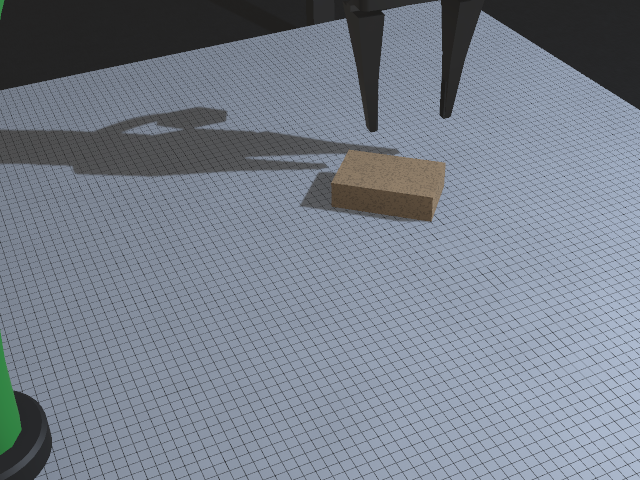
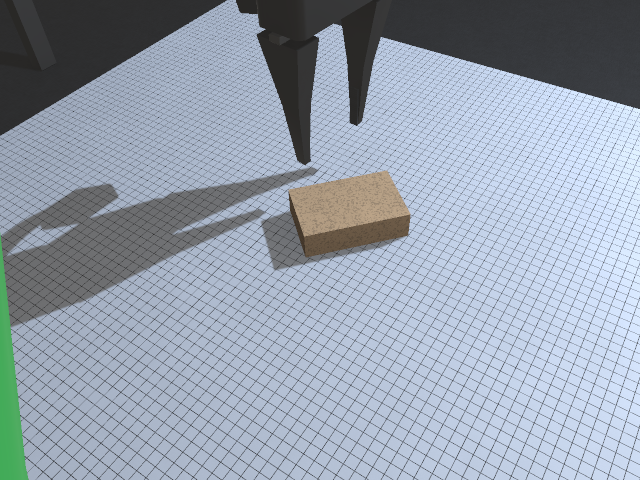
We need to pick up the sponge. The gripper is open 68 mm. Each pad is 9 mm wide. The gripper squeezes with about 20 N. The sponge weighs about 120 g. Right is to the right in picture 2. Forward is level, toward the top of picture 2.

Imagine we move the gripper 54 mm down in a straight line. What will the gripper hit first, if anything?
The table
